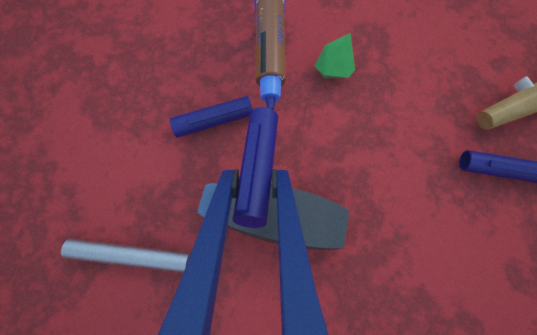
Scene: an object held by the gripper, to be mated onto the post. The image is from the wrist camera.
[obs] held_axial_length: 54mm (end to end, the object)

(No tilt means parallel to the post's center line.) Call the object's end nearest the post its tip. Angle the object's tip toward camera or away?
toward
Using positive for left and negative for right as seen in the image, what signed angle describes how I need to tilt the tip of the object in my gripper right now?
5.8°
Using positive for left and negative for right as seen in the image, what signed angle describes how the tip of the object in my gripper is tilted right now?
-5.8°
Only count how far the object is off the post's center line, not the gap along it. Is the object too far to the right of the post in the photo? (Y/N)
N
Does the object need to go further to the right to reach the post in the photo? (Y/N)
Y
